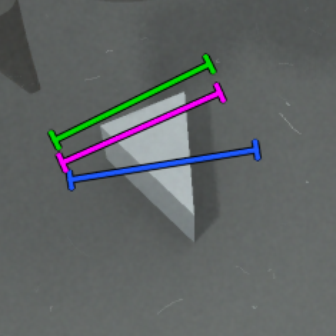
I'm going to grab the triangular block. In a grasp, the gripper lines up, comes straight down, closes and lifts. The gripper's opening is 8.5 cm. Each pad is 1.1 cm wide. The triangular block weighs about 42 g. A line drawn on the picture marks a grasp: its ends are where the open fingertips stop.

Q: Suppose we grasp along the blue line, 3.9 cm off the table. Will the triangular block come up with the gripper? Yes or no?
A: No
